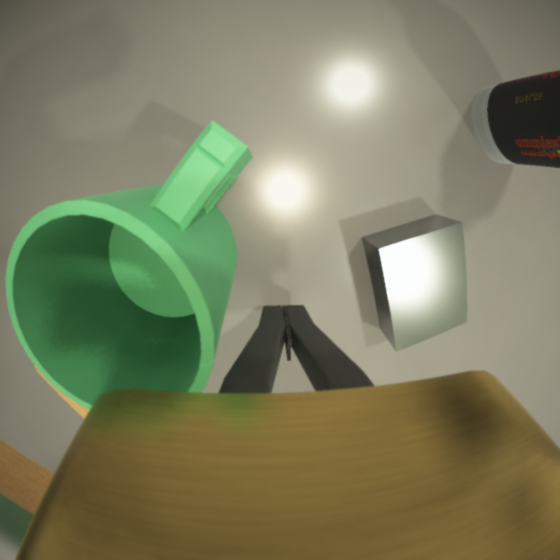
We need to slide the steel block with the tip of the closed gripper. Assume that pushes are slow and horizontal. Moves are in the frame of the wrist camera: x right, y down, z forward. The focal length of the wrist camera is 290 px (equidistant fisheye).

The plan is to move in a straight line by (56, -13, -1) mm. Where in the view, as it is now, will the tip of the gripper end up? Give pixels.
(393, 287)

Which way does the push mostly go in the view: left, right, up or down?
right

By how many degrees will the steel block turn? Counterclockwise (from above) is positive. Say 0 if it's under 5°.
0

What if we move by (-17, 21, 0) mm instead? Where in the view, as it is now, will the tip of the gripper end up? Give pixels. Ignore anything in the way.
(249, 354)

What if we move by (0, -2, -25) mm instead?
(284, 316)

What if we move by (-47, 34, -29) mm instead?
(175, 397)
